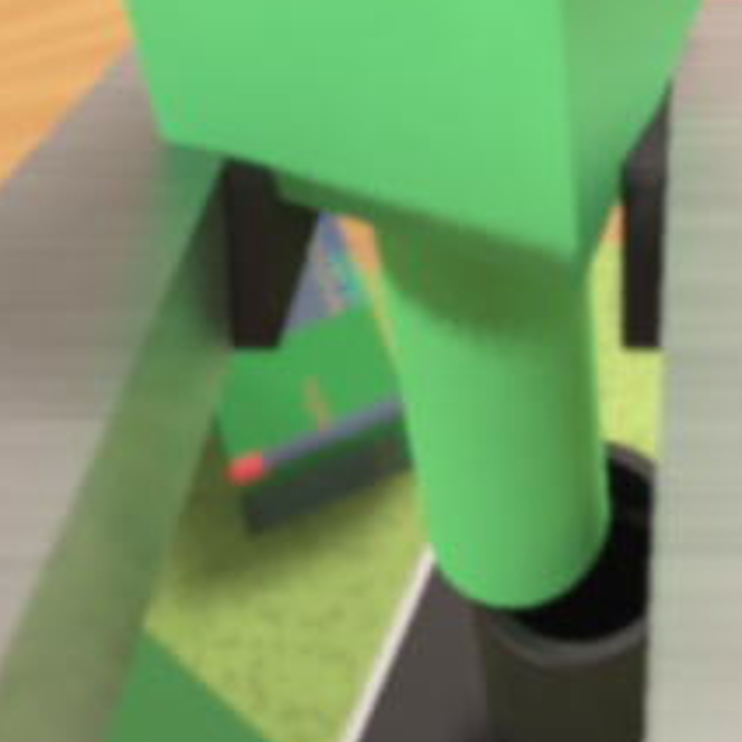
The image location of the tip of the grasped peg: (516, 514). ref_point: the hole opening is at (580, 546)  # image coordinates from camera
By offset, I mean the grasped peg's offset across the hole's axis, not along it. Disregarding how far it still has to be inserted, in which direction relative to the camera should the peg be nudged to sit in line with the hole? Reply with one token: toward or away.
toward
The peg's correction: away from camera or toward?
Toward the camera.
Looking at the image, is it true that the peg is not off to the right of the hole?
Yes
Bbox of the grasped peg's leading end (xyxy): [426, 427, 606, 606]
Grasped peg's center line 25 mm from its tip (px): (492, 317)
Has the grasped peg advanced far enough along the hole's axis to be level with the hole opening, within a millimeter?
Yes
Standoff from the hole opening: 0.2 mm
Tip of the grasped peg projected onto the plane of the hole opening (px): (517, 515)
